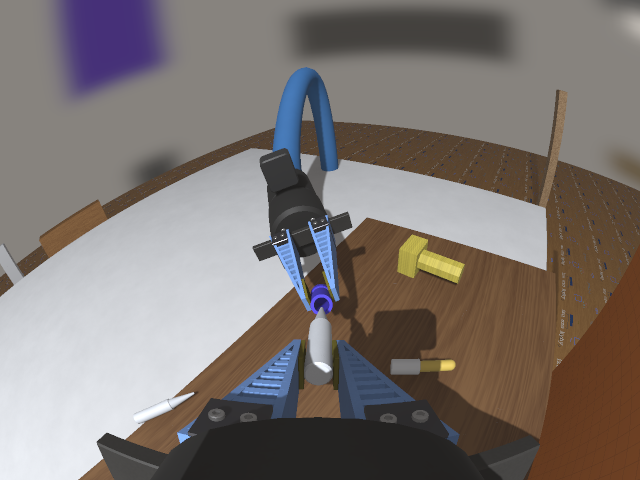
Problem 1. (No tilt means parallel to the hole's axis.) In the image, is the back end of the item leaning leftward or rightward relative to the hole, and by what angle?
Leftward, 2°
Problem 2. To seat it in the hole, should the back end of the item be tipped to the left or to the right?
right
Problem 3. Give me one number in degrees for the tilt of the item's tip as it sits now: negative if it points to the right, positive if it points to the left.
-2°
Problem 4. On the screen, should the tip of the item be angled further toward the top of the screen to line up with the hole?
No
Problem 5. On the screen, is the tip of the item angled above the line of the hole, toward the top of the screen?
Yes
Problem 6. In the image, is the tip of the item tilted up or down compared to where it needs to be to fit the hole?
up
